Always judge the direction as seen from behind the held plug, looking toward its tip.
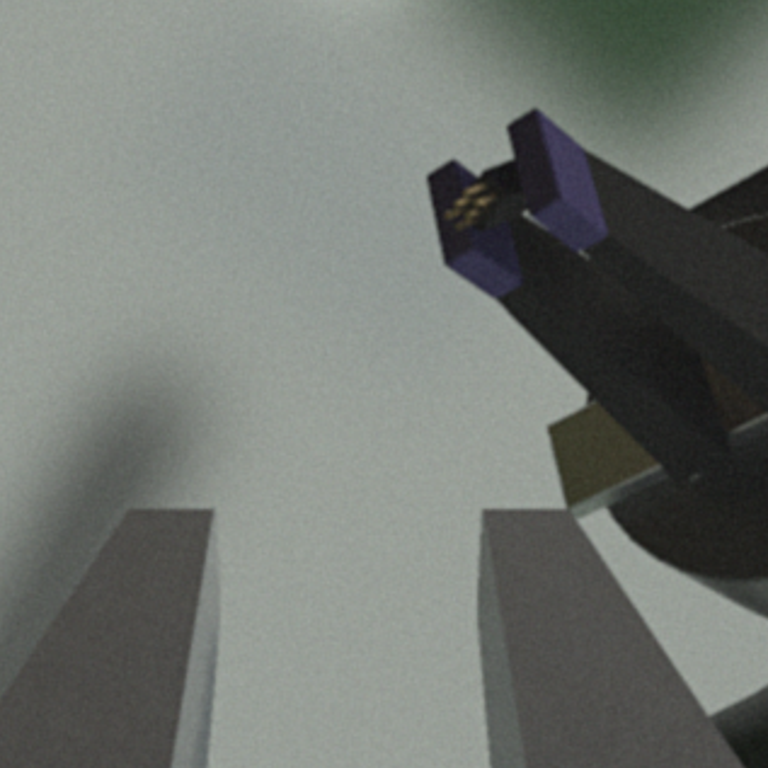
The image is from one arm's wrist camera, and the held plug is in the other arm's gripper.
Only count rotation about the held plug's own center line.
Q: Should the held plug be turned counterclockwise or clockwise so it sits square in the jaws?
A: counterclockwise
